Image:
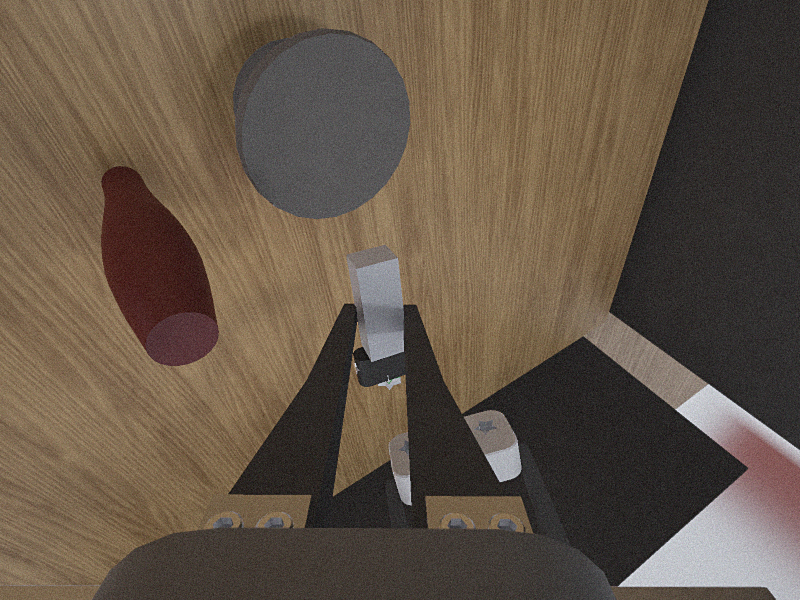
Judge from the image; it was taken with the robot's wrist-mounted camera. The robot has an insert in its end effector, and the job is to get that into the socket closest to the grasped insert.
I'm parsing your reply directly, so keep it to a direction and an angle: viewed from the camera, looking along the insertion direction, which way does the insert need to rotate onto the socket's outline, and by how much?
clockwise 12.7°
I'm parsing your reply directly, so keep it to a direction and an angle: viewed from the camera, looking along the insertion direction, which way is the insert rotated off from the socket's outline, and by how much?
counterclockwise 12.7°
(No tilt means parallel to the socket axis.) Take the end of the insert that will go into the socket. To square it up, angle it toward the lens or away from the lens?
Toward the lens
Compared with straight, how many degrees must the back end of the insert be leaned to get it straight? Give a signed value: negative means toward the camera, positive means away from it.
+9.9°
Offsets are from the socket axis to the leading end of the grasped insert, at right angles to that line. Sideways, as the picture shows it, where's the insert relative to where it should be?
Too far left
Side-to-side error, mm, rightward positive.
-1 mm
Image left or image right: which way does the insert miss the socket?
Image left
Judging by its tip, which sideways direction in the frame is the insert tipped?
Left
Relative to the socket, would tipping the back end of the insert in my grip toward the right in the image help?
No
